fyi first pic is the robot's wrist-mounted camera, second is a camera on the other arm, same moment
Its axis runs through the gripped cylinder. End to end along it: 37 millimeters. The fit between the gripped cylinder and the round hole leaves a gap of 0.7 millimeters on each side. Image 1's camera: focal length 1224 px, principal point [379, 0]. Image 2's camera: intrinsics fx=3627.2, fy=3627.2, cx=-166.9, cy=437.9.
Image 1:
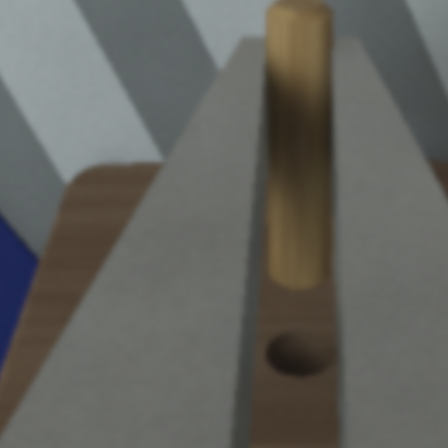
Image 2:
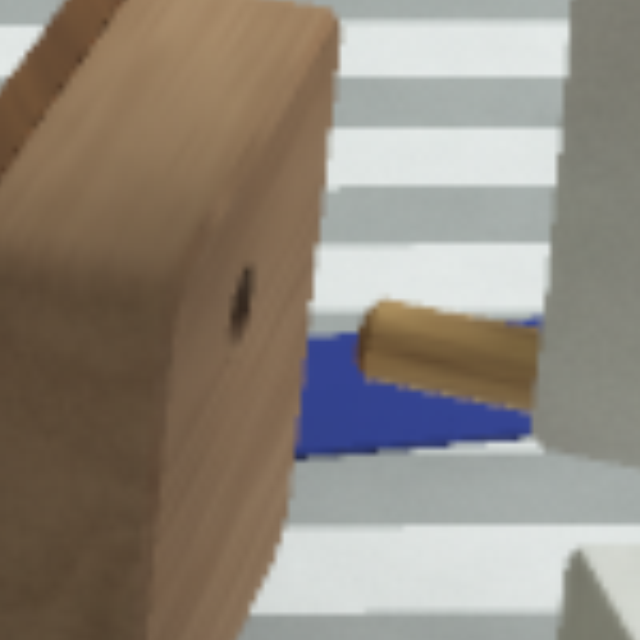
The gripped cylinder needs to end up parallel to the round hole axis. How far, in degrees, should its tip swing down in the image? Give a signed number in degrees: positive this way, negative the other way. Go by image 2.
0

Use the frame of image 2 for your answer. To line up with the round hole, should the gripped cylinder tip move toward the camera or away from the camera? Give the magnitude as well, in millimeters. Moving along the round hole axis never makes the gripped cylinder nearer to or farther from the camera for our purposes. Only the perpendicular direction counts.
0.0 mm
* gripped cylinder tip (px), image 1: [300, 277]
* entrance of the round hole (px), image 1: [301, 352]
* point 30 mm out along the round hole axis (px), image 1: [300, 144]
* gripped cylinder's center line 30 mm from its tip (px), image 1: [299, 55]
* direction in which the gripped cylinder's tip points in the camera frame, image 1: [-0.02, 0.92, 0.39]
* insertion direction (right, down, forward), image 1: [-0.02, 0.92, 0.39]
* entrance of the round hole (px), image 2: [240, 313]
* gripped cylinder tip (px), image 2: [362, 336]
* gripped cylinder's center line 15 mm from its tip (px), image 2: [524, 368]
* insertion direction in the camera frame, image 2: [-0.94, -0.20, 0.27]
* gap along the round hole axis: 11.5 mm
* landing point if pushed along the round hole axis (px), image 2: [240, 312]
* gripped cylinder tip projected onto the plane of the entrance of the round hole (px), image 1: [300, 353]
